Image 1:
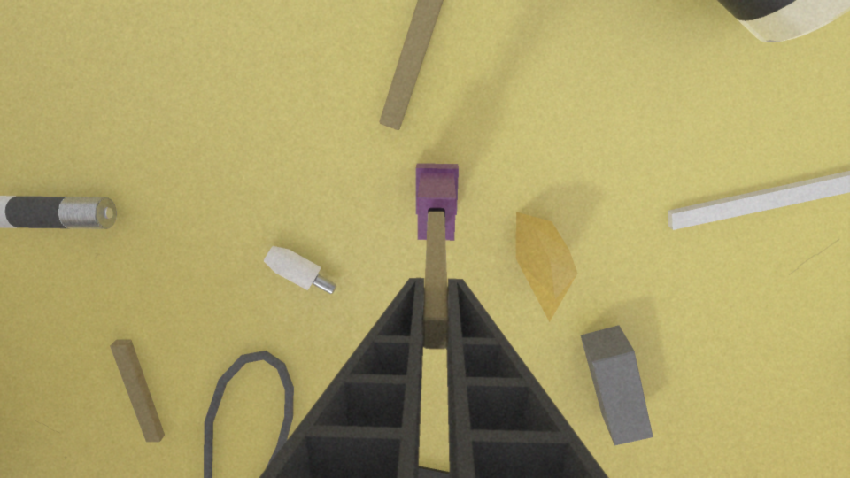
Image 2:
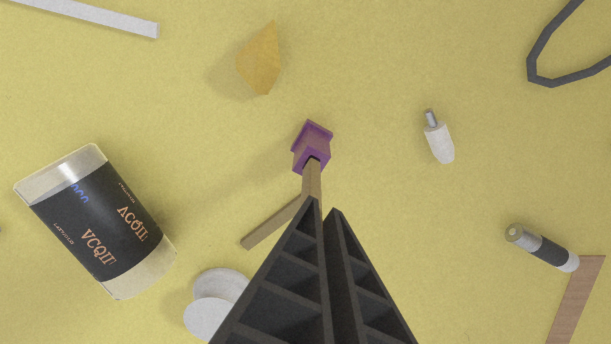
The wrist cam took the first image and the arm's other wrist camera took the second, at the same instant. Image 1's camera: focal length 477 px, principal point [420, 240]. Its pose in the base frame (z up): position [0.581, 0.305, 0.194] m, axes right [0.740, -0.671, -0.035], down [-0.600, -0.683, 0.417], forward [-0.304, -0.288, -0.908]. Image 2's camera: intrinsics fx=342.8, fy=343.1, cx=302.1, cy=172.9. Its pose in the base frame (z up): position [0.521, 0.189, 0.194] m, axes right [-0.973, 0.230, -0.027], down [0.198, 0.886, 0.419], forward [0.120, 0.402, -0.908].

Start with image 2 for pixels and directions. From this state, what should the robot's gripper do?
It's lined up and straight, so guide it straight in.
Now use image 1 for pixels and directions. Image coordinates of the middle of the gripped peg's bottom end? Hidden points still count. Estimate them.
[436, 222]
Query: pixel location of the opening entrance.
[436, 219]
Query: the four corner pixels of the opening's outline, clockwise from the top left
[427, 207], [445, 207], [445, 231], [427, 231]
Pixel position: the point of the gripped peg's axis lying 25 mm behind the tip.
[435, 253]
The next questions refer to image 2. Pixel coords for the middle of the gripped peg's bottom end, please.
[311, 166]
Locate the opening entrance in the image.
[311, 164]
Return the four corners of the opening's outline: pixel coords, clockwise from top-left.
[310, 153], [321, 159], [312, 174], [301, 168]
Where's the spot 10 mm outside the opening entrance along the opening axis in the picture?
[311, 172]
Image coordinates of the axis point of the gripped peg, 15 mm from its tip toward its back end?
[311, 179]
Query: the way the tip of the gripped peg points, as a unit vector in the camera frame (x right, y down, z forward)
[0.03, -0.42, 0.91]
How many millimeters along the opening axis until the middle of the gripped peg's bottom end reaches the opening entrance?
2.7 mm
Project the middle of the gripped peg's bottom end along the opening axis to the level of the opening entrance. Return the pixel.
[311, 164]
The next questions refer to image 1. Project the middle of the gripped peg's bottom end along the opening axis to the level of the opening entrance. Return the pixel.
[436, 219]
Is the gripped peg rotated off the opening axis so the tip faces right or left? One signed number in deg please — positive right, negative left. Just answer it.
0
